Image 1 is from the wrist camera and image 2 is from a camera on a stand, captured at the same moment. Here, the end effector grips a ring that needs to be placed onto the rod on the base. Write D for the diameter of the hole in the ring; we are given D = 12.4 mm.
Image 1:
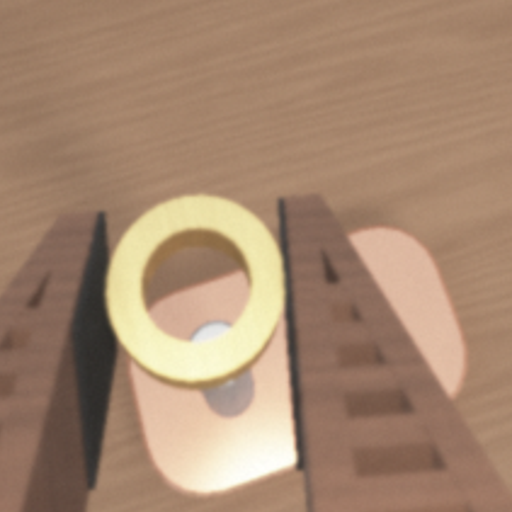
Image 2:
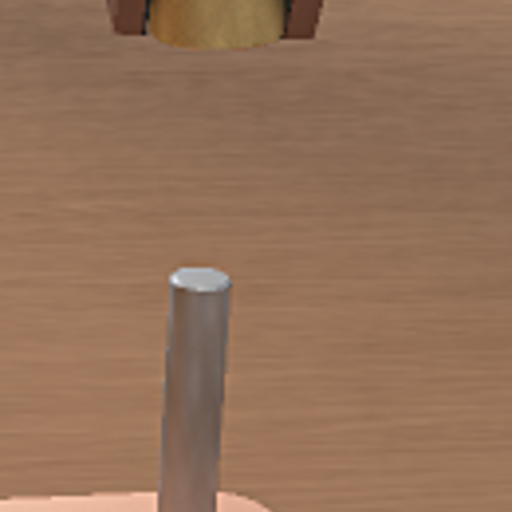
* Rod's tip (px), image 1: (216, 352)
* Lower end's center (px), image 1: (198, 300)
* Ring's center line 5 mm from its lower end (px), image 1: (197, 291)
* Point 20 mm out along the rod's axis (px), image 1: (208, 329)
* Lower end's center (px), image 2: (216, 33)
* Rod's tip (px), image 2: (201, 276)
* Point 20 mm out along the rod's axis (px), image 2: (208, 154)
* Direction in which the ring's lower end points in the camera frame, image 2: [0.05, 0.95, 0.31]
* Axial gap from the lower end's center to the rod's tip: 39.1 mm
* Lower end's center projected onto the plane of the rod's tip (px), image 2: (201, 276)
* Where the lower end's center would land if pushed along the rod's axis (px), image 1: (216, 351)
